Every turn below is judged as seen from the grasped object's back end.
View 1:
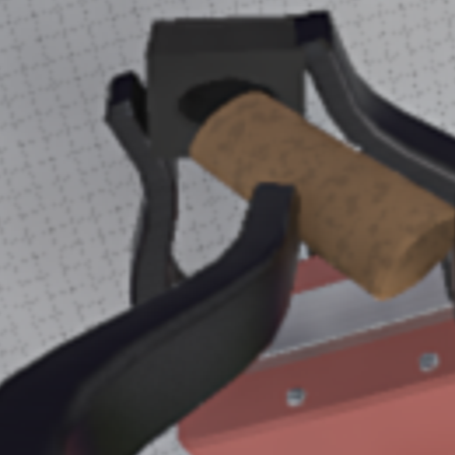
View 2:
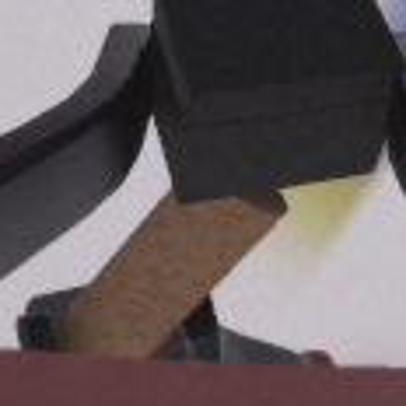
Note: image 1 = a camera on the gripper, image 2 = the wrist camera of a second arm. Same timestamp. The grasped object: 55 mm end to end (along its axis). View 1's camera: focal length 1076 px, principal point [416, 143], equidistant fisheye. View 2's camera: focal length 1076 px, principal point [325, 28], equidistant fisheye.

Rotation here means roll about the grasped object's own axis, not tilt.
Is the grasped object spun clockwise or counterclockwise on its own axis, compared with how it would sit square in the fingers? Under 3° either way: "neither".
Counterclockwise

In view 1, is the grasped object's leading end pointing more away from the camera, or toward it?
Away

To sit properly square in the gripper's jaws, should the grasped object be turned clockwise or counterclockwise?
Clockwise
